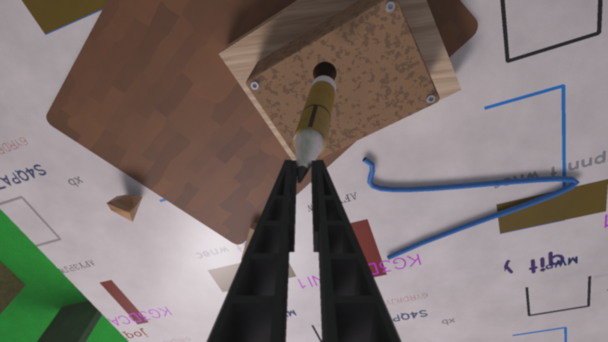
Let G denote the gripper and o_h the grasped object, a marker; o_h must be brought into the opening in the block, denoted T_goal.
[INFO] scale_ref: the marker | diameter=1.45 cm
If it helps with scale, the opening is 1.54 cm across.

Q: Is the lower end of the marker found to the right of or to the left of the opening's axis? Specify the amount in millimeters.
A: 0 mm
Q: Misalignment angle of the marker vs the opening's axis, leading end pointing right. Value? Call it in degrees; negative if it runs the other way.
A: 4
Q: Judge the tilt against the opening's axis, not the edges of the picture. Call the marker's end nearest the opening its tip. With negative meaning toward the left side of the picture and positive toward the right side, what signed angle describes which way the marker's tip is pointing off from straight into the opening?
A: +4°
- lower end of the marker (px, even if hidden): (324, 87)
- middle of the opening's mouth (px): (324, 73)
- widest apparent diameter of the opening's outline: 24 px
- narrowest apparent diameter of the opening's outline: 23 px
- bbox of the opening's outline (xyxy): [313, 61, 336, 84]
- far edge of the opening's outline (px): (324, 84)
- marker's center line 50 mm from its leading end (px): (314, 122)
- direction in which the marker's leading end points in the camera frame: [0.13, -0.52, 0.84]
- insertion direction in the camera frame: [0.06, -0.53, 0.85]
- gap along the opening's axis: 26 mm
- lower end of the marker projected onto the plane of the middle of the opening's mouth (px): (324, 73)
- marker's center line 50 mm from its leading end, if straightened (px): (322, 123)
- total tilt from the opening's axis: 4 degrees
